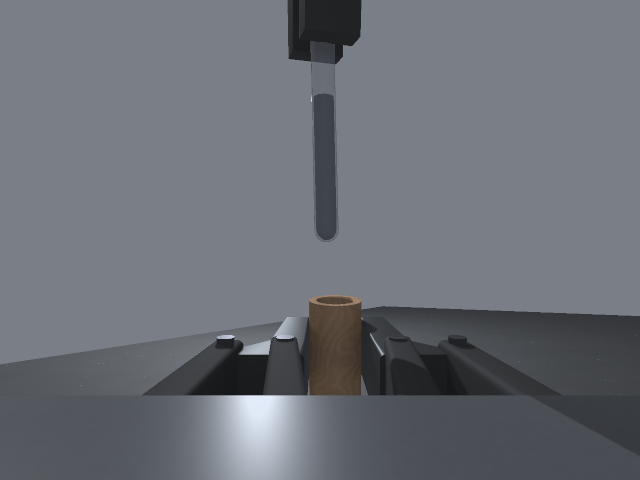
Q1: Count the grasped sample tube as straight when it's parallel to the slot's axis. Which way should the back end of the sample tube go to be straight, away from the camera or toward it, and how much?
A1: Toward the camera, 5.9 degrees.
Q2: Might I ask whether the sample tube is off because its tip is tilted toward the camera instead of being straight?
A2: Yes
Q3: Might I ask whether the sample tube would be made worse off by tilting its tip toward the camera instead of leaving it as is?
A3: Yes
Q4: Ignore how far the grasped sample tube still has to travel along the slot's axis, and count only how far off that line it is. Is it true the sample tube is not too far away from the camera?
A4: No
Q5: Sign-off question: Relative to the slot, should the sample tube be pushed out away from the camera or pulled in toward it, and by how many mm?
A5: In toward the camera, 3.2 mm
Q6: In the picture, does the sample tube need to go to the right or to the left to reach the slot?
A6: It needs to go to the right.
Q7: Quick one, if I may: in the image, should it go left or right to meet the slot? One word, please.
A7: right
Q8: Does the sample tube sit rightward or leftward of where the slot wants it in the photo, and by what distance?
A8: Leftward, 3.1 mm
